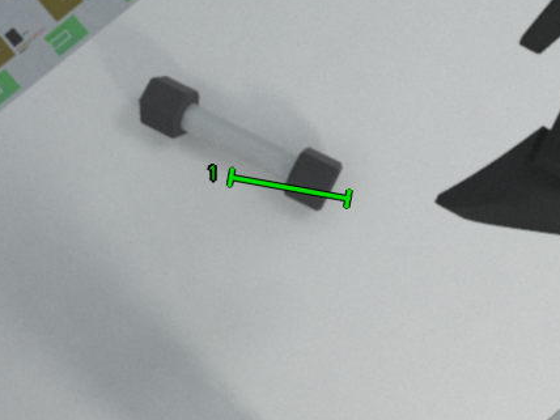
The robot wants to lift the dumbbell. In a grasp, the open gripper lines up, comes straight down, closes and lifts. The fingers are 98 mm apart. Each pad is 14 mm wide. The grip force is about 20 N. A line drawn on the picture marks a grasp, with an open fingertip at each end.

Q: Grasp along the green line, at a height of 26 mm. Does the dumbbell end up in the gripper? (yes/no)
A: no
